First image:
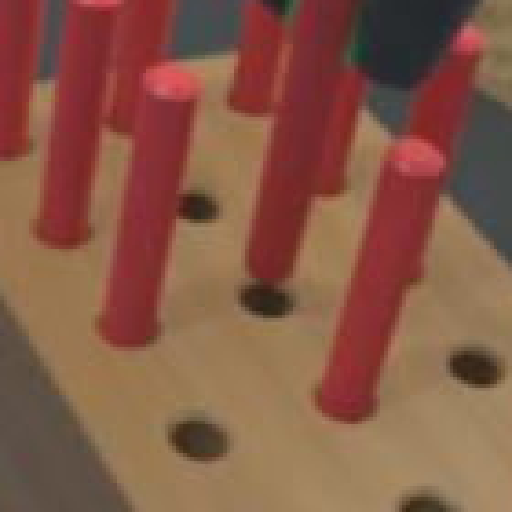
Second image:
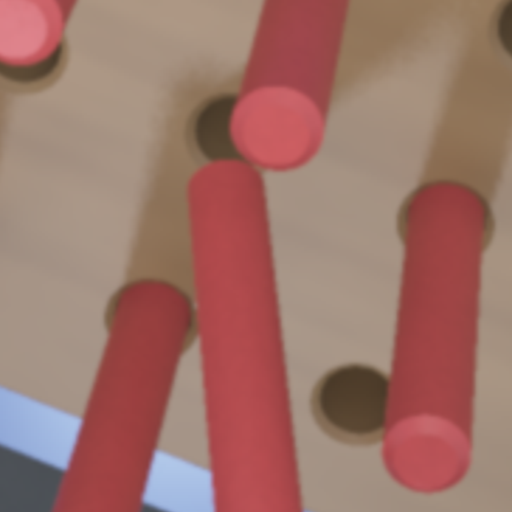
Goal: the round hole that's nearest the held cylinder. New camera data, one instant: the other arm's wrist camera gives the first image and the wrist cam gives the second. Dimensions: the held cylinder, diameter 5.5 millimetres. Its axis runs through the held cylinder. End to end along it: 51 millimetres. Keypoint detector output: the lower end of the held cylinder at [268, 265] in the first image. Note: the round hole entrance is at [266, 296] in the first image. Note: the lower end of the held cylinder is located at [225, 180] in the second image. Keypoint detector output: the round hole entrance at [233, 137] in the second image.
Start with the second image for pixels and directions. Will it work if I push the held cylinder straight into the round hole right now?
Not yet. Swing the held cylinder's back end 14° left and 15° toward the camera, pivoting on its tip. Shift the held cylinder 0.0010 m toward the camera. Then slide it straight in.

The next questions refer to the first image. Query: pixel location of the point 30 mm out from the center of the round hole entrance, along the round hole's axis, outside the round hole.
[322, 60]

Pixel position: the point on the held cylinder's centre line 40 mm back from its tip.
[323, 31]

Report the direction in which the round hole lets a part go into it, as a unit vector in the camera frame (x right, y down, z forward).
[-0.06, 0.81, 0.58]

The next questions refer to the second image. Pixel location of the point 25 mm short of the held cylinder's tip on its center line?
[253, 461]

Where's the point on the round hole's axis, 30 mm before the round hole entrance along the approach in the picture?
[176, 351]

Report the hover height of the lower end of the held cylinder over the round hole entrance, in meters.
0.0047 m

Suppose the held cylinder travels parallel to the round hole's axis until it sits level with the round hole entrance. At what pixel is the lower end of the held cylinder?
[232, 150]

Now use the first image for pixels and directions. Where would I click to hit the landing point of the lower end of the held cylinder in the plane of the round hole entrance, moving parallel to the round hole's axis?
[259, 300]
